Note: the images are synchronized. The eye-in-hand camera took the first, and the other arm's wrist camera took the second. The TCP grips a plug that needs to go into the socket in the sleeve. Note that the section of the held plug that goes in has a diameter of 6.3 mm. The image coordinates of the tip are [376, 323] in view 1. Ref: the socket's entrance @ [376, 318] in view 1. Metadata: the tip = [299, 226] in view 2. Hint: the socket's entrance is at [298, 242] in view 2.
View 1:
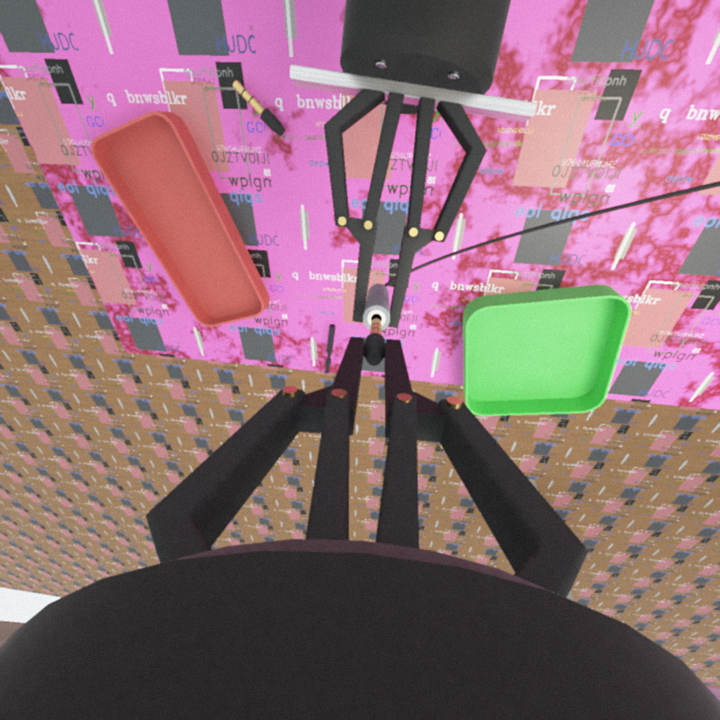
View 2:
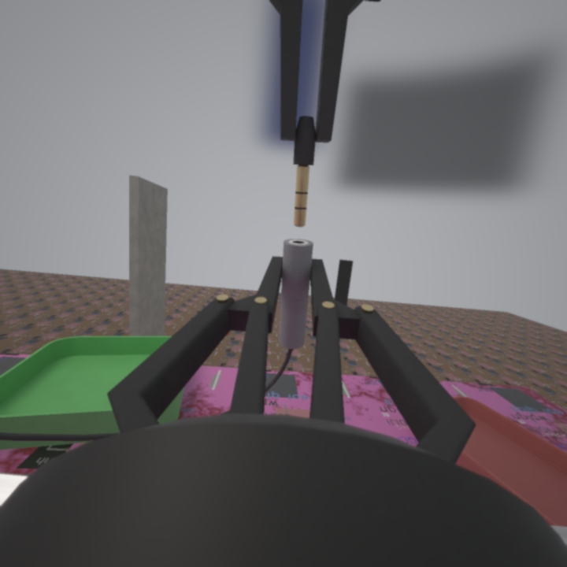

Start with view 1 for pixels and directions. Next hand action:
It's lined up and straight, so slide it straight in.
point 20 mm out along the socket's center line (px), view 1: [375, 329]
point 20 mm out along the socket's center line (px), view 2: [301, 204]
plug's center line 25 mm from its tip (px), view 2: [302, 175]
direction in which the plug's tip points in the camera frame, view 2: [-0.05, 0.93, 0.37]
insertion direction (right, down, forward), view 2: [-0.05, 0.93, 0.37]
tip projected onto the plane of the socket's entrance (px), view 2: [298, 242]
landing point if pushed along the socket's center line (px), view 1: [376, 318]
